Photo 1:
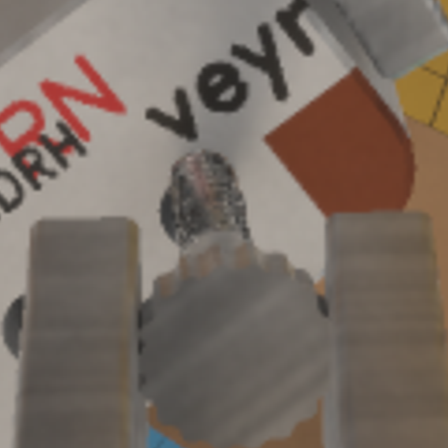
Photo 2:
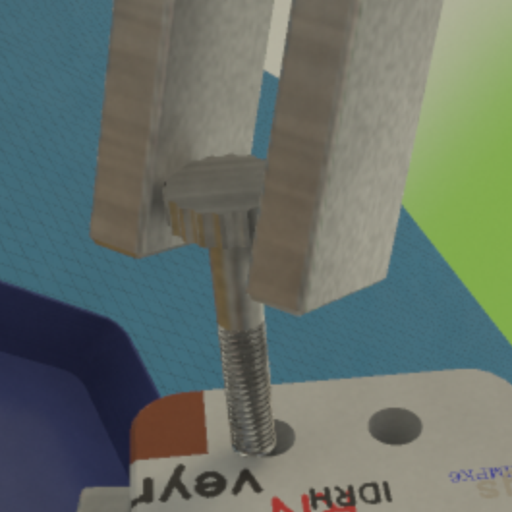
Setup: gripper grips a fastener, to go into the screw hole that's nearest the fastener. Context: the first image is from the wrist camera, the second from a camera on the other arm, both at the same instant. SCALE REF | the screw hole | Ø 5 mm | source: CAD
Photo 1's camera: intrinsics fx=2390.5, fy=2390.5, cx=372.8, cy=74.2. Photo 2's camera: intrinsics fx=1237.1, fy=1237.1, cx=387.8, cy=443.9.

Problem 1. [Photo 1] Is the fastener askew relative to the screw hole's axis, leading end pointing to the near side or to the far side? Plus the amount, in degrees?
near side, 3 degrees
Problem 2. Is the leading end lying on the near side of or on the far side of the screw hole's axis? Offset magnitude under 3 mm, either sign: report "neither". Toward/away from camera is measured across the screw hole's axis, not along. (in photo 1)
neither
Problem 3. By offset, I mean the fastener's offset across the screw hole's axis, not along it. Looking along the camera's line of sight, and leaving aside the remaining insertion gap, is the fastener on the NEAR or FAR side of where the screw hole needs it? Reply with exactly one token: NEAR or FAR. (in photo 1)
NEAR
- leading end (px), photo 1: (202, 180)
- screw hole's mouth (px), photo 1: (203, 212)
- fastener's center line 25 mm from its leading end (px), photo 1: (236, 353)
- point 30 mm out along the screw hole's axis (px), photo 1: (198, 406)
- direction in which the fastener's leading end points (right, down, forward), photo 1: [-0.13, -0.29, 0.95]
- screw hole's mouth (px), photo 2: (267, 437)
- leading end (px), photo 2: (253, 444)
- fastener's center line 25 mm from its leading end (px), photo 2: (227, 190)
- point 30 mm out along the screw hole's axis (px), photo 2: (250, 141)
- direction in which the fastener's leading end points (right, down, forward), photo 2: [0.01, 0.77, 0.64]
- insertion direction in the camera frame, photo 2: [-0.03, 0.72, 0.69]
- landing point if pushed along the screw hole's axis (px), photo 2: (254, 452)
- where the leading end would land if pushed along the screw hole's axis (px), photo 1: (202, 176)
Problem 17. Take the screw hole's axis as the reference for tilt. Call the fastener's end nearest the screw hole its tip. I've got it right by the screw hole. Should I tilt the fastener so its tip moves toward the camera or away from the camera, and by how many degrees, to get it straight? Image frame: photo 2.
Tip away from the camera, 5°
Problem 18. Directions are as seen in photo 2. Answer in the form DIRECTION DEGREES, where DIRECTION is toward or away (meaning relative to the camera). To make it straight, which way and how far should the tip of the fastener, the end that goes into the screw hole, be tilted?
away 5
